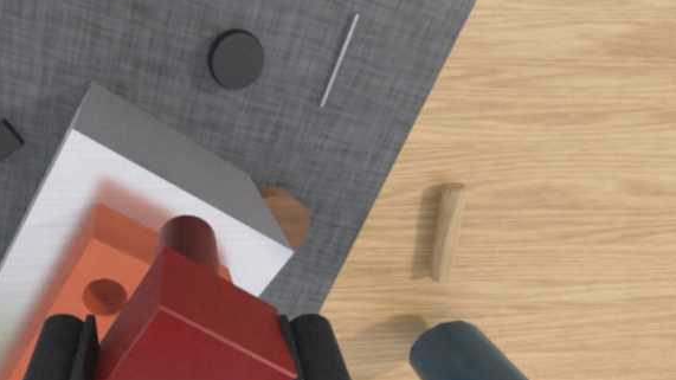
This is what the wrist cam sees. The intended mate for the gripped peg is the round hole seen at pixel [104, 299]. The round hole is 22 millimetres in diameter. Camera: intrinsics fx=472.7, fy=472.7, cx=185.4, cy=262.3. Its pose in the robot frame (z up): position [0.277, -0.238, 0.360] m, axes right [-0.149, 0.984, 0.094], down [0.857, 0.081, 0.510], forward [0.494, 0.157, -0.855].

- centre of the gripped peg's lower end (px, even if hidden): (186, 239)
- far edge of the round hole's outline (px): (105, 317)
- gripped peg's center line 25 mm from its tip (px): (186, 274)
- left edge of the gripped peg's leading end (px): (163, 239)
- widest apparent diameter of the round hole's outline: 46 px
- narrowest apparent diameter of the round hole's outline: 37 px
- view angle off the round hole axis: 35.2°
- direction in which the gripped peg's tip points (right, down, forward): [0.00, -0.46, 0.89]
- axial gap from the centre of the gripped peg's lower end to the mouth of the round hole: 44 mm
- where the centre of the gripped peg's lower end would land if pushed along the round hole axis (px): (176, 191)
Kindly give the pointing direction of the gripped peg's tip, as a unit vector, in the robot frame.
[0.04, 0.10, -0.99]
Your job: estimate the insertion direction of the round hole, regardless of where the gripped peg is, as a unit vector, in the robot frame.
[0.00, 0.00, -1.00]
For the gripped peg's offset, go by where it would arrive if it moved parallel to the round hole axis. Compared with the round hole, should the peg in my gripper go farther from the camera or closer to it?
It should go farther from the camera.
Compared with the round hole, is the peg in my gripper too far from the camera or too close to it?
It's too close to the camera.
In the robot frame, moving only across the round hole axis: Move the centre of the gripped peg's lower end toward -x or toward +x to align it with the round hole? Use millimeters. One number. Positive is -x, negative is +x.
-59
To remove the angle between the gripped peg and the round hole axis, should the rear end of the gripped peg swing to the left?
no
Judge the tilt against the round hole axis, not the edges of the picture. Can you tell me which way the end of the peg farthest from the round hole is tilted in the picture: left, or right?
Left
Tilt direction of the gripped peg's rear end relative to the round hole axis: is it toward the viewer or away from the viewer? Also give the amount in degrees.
2.9° toward
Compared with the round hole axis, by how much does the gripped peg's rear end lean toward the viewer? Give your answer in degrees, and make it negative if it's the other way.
2.9
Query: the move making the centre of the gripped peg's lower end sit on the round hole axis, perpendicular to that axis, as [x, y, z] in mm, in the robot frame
[59.0, -27.0, 0.0]
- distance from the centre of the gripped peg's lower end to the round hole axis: 65 mm
